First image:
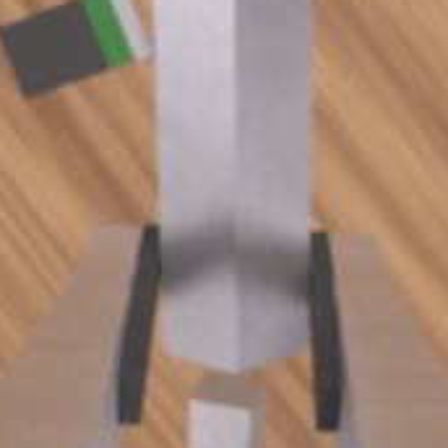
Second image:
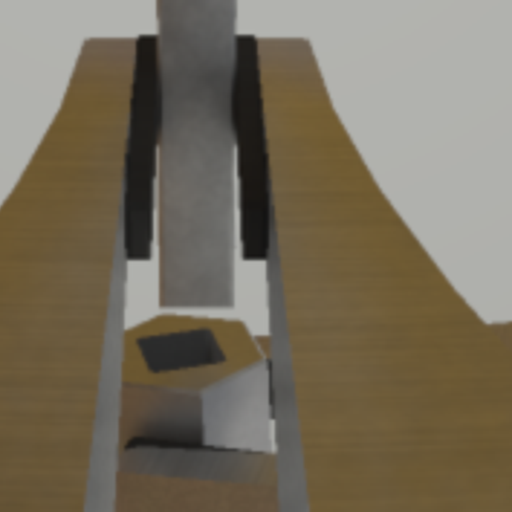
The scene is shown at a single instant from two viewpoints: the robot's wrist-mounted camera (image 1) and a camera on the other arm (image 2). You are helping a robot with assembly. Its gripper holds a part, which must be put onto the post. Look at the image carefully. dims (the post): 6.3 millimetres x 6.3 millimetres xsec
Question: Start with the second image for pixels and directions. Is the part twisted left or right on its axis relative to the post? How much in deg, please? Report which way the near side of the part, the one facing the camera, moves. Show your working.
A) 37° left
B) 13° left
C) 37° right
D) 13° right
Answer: Across its leading end, its midline runs from (104, 361) to (256, 338)
Matched to the post, that would run from (103, 352) to (258, 346)
So it's rolled about 13° right
=> D
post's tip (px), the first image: (228, 389)
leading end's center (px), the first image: (234, 333)
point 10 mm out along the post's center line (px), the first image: (232, 299)
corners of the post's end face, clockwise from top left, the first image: (206, 368), (268, 378), (251, 410), (187, 399)
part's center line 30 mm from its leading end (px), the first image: (232, 42)
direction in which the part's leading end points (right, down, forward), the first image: [0.01, 0.96, 0.28]
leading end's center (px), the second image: (180, 350)
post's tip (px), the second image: (196, 292)
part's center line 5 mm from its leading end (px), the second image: (183, 398)
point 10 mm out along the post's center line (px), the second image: (196, 393)
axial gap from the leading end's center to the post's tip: 5.6 mm
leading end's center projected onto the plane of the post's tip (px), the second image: (180, 293)
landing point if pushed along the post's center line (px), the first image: (232, 382)
